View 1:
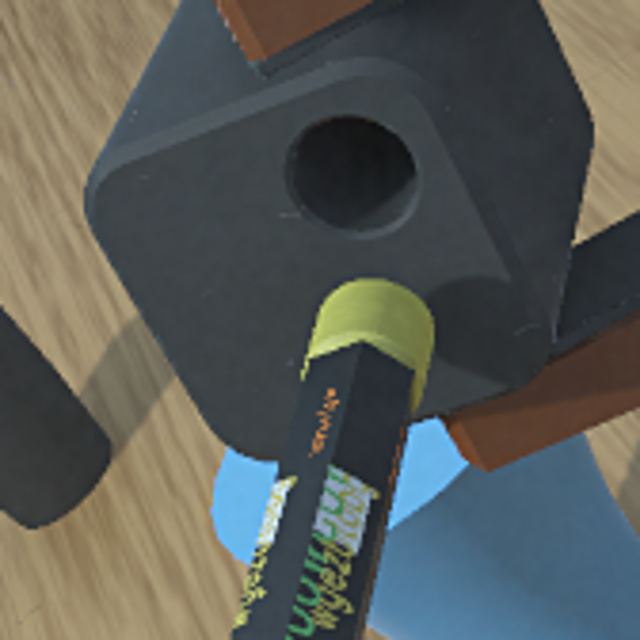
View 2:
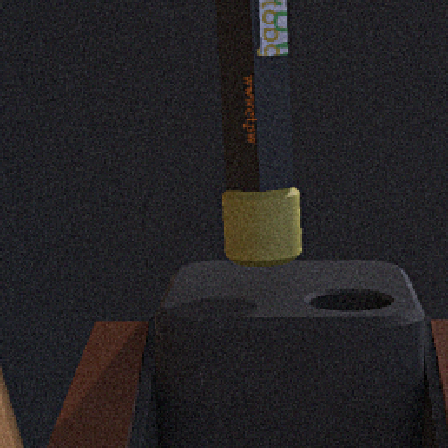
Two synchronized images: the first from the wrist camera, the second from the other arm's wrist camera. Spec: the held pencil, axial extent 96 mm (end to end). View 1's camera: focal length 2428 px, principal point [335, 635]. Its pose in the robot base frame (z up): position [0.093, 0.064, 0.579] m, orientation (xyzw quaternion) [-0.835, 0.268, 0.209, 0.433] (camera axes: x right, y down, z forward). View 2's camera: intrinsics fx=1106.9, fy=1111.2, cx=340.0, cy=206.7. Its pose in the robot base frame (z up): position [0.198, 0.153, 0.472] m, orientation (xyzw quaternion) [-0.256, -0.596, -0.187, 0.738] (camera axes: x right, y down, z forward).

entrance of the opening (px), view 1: [353, 178]
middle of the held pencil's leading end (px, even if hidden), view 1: [377, 322]
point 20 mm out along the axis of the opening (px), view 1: [307, 304]
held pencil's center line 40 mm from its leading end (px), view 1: [298, 637]
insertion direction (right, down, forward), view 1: [0.18, -0.62, 0.76]
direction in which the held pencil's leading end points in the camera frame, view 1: [0.15, -0.65, 0.74]
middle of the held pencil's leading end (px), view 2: [264, 260]
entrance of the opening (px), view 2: [349, 299]
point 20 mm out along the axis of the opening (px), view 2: [350, 142]
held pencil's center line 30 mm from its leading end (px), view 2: [252, 22]
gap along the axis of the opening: 4.7 mm
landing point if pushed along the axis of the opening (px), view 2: [264, 295]
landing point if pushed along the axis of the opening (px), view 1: [387, 293]
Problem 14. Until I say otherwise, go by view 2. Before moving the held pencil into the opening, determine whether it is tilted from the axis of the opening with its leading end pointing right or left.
right
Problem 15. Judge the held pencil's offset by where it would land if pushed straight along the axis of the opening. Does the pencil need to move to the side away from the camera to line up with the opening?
No
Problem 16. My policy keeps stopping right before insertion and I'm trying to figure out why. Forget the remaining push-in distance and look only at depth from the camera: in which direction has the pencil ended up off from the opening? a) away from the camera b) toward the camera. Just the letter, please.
a
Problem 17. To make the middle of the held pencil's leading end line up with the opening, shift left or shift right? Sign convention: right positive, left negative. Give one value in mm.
10.9
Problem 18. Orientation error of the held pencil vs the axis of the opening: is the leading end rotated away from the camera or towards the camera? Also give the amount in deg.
away, 0.3°
